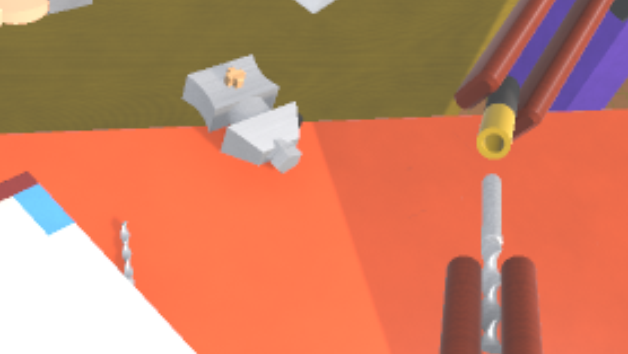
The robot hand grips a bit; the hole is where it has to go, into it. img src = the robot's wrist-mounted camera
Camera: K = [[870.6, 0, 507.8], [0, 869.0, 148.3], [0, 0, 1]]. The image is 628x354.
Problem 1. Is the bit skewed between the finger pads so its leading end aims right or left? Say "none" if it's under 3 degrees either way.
none
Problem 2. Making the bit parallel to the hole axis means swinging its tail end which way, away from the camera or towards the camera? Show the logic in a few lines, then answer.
If it were straight, the bit would be seen about 26° from end-on
It's seen about 28° from end-on
Its tail end leans 28 - 26 = 2° away from the camera, so its leading end points towards the camera
Answer: towards
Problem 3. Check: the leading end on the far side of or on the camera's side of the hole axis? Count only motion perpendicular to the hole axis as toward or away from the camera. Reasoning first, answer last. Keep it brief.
Leading end at (491, 181), hole at (493, 143)
Gap along the axis ≈ 7.3 mm
Pushed straight in, it lands at (494, 166)
Its miss has a component of 22.1 px away from the camera
Scale that way ≈ 4.32 px/mm
Offset = 22.1 / 4.32 = 5.1 mm
Answer: far side
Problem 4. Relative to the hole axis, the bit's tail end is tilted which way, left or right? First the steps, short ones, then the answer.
Leading end at (491, 181)
50 mm back along its center line: (491, 337)
If it were straight, that would be at (463, 324)
The difference has a component of 30.3 px right
At about 6.59 px/mm, that's 30.3 / 6.59 = 4.6 mm
Its tail end leans asin(4.6 / 50) = 5° that way, so its leading end points left
Answer: right
